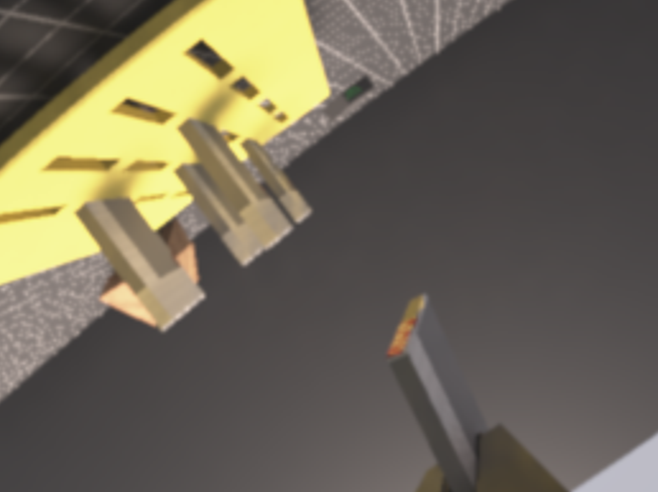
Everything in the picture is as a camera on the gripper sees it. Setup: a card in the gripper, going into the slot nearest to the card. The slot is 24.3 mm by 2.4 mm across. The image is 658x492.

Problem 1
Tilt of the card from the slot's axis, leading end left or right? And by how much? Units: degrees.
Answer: right, 12°
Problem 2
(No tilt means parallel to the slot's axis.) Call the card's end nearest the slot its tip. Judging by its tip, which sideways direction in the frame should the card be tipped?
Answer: Left
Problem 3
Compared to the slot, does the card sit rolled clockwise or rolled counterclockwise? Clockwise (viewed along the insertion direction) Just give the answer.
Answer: counterclockwise
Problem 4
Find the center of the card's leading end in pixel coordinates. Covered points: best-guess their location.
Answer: (407, 321)
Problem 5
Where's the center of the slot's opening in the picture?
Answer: (212, 61)
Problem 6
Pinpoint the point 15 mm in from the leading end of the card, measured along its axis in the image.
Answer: (466, 443)
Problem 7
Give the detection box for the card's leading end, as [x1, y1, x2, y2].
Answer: [385, 293, 425, 356]
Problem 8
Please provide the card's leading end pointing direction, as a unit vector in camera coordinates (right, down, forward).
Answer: [-0.42, -0.89, -0.18]
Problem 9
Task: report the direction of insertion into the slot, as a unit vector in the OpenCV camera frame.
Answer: [-0.59, -0.79, -0.18]
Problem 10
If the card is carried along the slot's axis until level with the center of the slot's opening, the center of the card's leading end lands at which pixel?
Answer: (211, 62)
